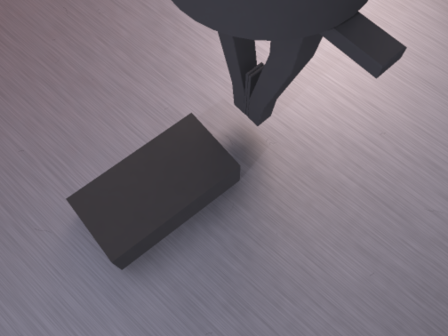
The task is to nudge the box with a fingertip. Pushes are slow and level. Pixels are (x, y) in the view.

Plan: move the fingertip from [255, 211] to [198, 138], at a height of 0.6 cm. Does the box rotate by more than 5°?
Yes.
